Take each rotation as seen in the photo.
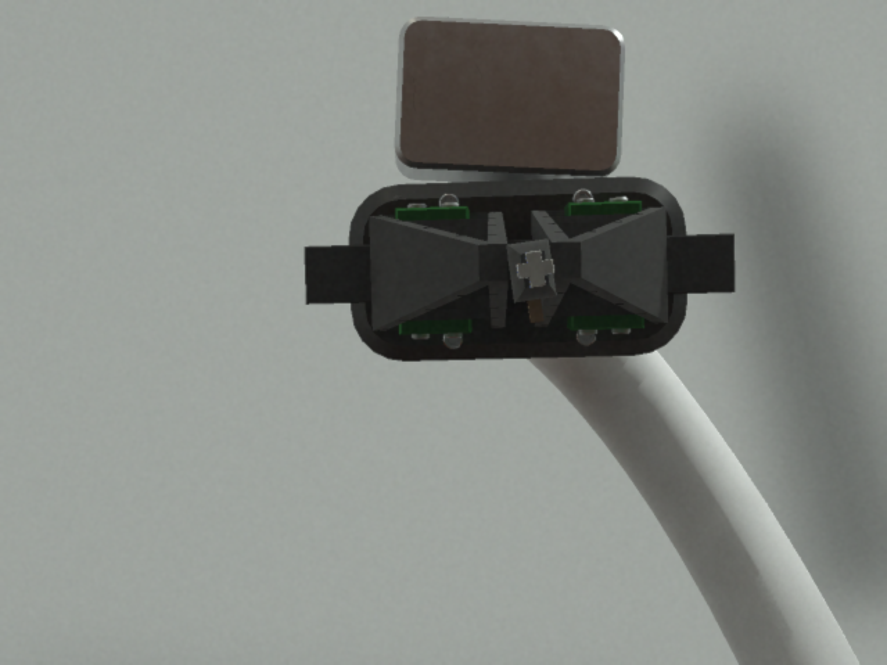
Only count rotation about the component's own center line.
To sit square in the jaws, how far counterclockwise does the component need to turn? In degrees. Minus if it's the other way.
-7
